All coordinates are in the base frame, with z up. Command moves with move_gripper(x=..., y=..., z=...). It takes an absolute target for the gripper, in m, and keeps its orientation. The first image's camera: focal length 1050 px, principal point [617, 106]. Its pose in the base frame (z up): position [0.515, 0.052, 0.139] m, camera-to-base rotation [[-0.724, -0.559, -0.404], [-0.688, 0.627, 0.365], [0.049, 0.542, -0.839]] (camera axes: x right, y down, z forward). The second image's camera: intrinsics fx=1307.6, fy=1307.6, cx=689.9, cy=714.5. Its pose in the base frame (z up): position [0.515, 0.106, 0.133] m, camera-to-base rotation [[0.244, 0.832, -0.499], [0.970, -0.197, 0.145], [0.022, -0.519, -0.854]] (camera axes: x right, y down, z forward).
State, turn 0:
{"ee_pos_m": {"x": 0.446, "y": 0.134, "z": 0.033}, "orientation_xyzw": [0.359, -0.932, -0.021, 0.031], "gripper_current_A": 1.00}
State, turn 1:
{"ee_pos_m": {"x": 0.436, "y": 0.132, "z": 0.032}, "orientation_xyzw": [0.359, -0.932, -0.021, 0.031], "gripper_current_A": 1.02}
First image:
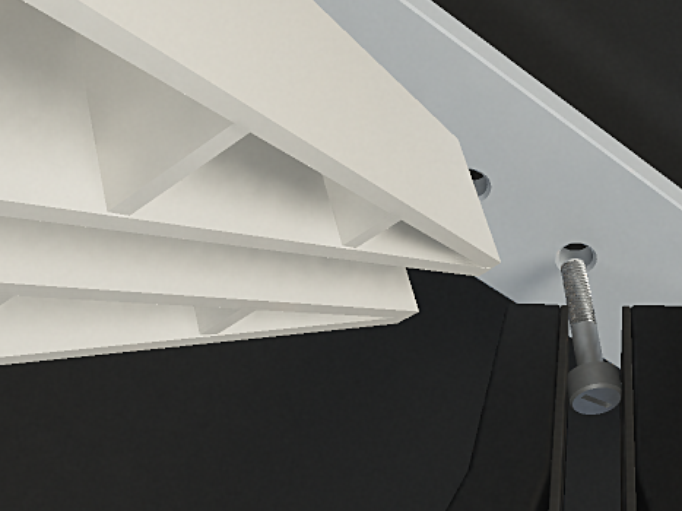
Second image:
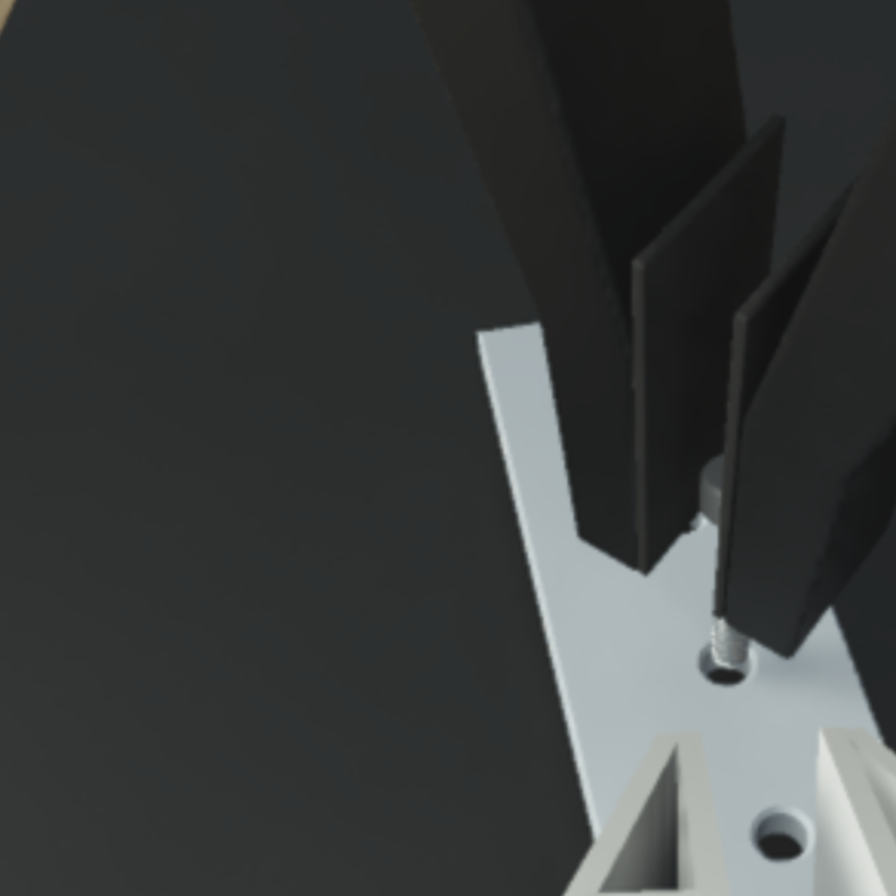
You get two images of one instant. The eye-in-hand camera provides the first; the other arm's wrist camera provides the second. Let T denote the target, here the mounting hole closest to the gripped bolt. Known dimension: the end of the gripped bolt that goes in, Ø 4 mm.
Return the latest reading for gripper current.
1.02 A

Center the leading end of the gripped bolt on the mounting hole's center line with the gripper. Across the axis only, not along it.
move_gripper(x=0.435, y=0.132, z=0.032)

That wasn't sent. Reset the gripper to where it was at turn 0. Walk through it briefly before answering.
Now at {"x": 0.436, "y": 0.132, "z": 0.032}
Move by {"x": 0.010, "y": 0.002, "z": 0.001}
x: 0.436 + 0.010 = 0.446
y: 0.132 + 0.002 = 0.134
z: 0.032 + 0.001 = 0.033
So: move_gripper(x=0.446, y=0.134, z=0.033)

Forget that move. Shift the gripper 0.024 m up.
move_gripper(x=0.436, y=0.132, z=0.056)
